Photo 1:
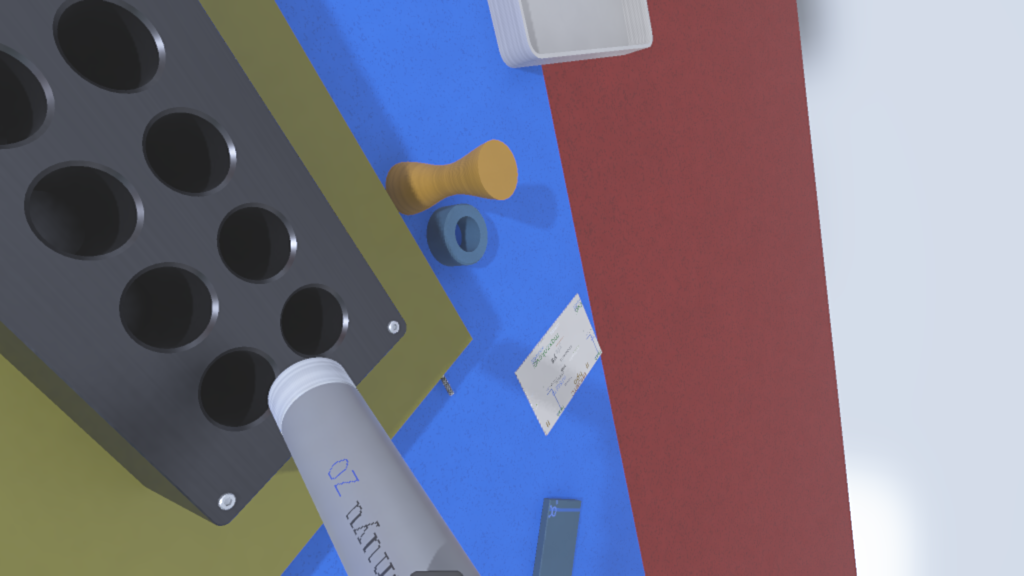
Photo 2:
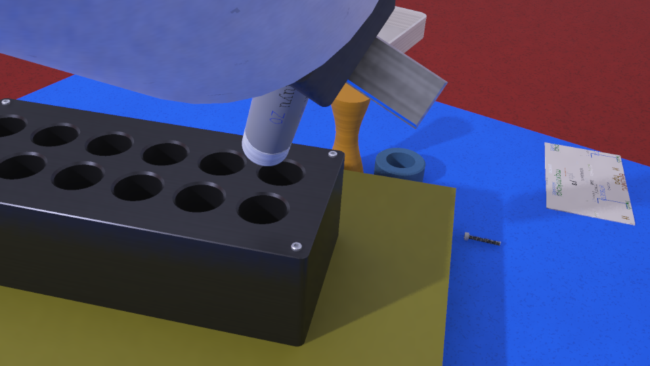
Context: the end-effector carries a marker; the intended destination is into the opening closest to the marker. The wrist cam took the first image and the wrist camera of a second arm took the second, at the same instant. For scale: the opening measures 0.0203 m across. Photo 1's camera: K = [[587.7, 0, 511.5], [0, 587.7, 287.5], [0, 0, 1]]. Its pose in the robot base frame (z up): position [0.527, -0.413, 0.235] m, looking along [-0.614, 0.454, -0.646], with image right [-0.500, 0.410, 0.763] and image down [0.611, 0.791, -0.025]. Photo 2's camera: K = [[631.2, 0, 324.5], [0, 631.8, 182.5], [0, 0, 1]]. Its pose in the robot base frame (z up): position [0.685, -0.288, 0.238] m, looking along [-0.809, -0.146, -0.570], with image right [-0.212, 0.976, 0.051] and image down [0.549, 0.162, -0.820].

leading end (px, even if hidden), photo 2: (265, 146)
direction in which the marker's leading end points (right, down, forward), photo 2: [-0.23, 0.43, 0.87]
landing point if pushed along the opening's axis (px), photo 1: (252, 379)
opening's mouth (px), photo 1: (242, 388)
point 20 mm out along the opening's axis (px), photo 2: (262, 167)
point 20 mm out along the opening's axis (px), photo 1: (280, 395)
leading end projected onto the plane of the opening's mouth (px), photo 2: (265, 202)

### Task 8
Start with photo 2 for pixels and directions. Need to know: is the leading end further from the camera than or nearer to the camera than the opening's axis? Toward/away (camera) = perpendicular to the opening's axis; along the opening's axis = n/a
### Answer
further

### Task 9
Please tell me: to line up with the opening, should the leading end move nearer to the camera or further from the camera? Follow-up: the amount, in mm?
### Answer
nearer, 3 mm
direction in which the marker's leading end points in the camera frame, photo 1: [-0.56, -0.46, 0.69]

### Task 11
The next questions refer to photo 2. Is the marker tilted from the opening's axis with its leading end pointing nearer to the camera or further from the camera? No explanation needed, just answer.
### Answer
further

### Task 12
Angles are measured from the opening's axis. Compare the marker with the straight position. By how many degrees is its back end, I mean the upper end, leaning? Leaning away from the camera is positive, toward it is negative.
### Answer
-29.4°
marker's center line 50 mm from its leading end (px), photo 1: (397, 546)
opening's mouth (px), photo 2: (262, 207)
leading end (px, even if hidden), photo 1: (307, 388)

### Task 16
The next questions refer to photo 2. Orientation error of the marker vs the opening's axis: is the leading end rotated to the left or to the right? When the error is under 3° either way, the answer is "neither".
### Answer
left
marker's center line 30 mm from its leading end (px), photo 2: (277, 105)

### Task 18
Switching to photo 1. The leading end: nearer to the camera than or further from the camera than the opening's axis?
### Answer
further
